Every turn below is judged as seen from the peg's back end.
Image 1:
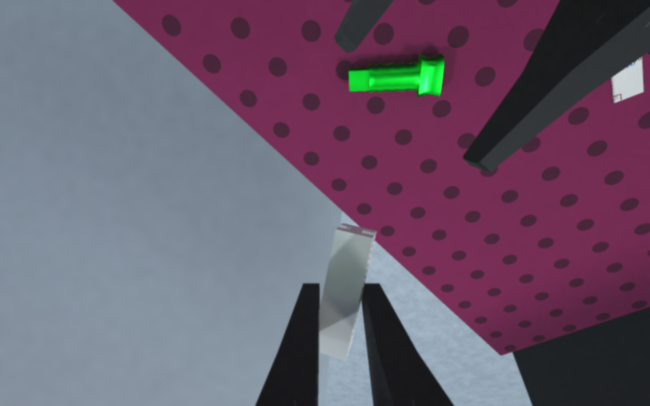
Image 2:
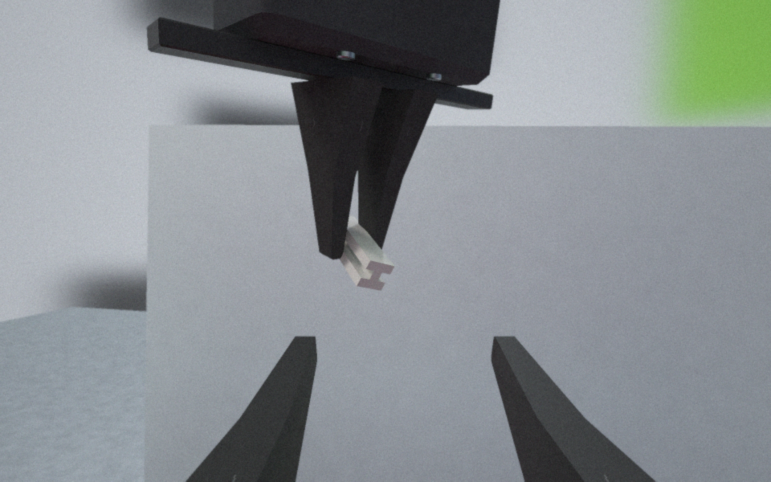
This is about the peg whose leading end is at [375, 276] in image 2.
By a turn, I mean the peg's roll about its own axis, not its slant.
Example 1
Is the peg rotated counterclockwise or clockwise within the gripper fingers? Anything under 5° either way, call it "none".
Counterclockwise

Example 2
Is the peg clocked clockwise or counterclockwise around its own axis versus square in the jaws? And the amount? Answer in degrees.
Counterclockwise, 14.0°
